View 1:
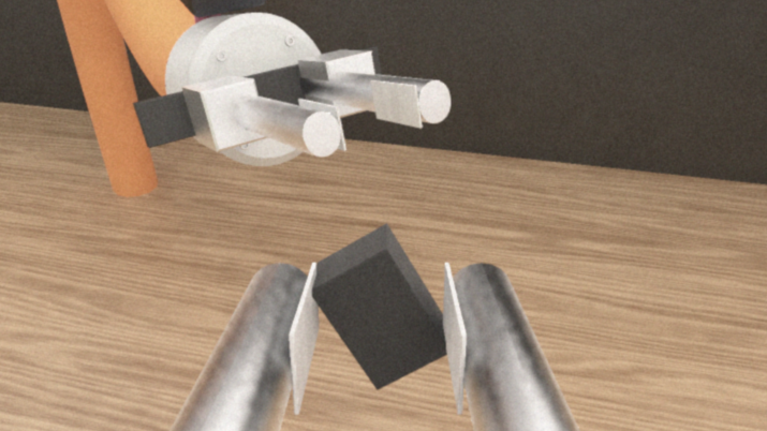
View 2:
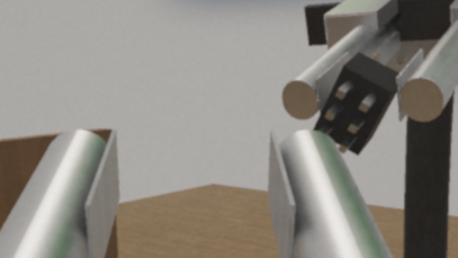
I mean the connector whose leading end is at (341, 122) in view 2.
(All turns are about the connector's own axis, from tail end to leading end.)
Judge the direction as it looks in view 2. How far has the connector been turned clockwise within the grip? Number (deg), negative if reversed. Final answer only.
31
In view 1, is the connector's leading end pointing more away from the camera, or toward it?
away
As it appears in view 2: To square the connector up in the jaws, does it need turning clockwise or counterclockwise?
counterclockwise
